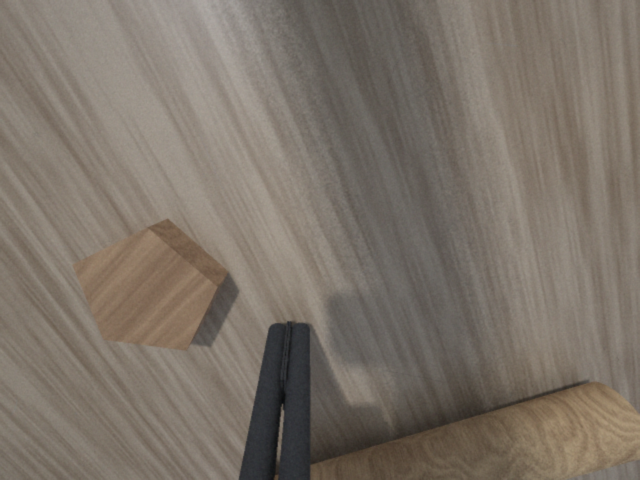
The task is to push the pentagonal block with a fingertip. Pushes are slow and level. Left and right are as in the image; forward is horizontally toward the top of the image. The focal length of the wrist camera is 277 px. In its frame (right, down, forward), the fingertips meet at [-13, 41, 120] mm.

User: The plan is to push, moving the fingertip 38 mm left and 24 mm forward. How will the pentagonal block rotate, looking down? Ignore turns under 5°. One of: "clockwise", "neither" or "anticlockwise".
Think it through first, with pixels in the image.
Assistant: The push goes from [289, 334] to [194, 286].
In the image, it goes mostly left.
The center of mass is at [156, 287]. Projected to the push's height, it's at [160, 284].
The push's line passes above the center of mass.
Pushing left, above the center of mass, turns it counterclockwise.
Answer: anticlockwise
